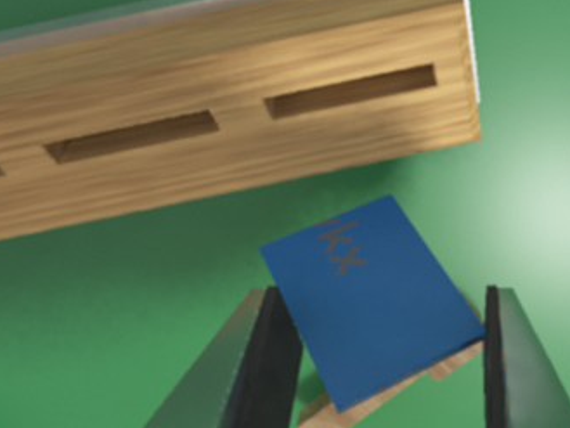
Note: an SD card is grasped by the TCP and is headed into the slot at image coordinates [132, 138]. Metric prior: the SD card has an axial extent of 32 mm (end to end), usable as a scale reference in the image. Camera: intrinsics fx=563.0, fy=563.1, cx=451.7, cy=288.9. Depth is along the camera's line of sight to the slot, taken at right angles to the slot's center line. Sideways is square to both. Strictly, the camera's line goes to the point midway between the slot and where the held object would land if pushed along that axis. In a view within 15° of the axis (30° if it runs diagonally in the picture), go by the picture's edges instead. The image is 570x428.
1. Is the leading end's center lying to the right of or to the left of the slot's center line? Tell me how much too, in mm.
30 mm right
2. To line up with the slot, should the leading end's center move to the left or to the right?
left
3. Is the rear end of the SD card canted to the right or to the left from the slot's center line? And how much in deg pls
22° right
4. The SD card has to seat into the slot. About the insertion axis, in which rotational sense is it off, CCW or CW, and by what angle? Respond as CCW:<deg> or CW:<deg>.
CW:6
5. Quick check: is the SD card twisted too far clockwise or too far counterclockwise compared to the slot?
clockwise
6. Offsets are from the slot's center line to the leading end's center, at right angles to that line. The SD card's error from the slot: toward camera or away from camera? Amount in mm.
Away from camera, 4 mm.
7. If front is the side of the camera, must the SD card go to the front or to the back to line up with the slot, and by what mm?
To the front, 4 mm.
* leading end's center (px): (327, 222)
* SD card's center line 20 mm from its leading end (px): (378, 310)
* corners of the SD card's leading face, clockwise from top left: (257, 246), (390, 192), (391, 201), (261, 254)
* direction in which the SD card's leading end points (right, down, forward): [-0.50, -0.72, 0.48]
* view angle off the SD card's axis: 49°
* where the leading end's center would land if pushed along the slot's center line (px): (327, 201)
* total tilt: 23°
